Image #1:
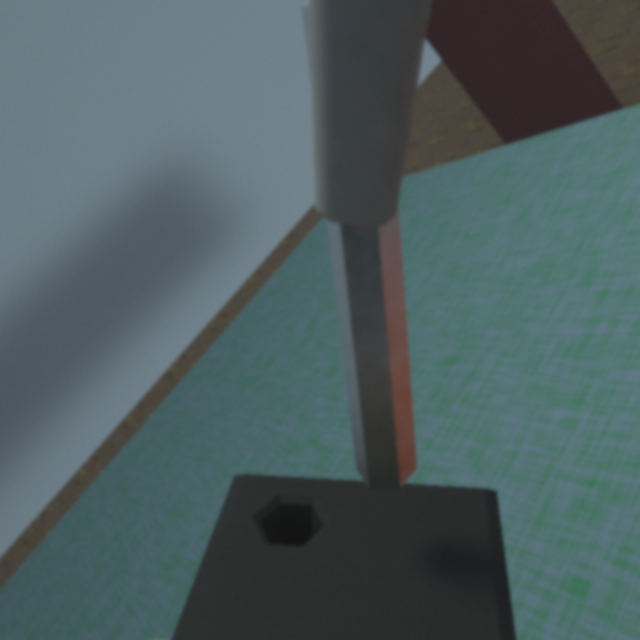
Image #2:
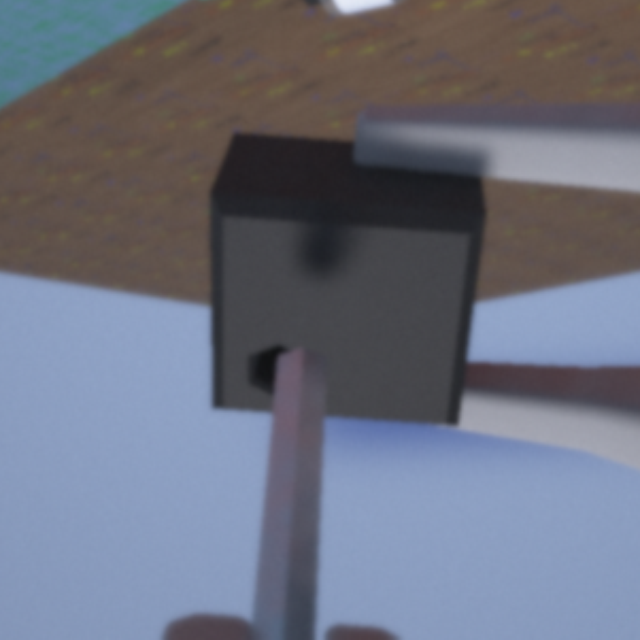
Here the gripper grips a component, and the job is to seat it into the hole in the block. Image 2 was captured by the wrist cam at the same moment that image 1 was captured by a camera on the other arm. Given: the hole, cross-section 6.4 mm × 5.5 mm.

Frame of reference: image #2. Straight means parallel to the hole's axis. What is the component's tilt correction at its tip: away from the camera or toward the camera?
The tip needs 7° away from the camera.
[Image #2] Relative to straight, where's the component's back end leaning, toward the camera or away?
It's leaning away from the camera.
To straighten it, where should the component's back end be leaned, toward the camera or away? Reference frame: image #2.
It should be leaned toward the camera.
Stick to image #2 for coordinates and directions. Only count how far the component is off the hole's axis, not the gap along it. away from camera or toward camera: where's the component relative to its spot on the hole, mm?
toward camera, 9.4 mm
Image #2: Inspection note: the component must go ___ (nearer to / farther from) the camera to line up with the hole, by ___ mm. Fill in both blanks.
Farther from, 9.4 mm
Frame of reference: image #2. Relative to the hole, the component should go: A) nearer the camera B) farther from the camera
B
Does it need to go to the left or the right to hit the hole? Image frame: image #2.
left
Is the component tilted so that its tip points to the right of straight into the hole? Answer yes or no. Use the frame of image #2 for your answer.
no
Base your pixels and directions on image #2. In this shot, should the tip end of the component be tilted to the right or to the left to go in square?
It should be tilted to the right.
